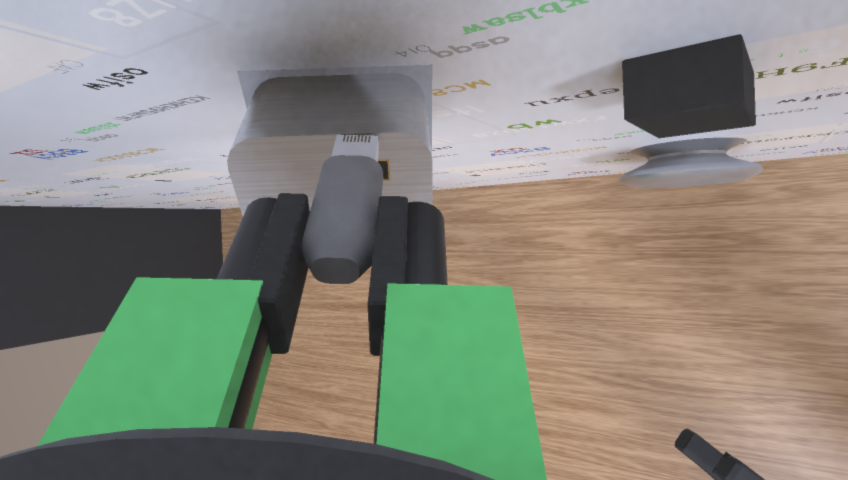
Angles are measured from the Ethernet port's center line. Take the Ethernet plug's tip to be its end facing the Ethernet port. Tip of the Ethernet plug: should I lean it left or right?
Left.

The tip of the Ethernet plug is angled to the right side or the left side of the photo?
It is angled to the right side.

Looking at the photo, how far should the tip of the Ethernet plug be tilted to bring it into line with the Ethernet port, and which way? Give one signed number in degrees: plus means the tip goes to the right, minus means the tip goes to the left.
-3°

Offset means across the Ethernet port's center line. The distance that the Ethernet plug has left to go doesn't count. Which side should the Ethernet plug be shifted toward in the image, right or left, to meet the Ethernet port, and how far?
Right, 4 mm

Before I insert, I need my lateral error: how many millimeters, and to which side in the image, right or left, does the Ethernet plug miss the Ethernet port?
4 mm, left

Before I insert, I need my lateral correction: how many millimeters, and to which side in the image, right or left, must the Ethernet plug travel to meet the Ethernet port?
4 mm, right

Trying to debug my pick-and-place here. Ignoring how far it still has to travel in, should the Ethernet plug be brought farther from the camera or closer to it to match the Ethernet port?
Farther
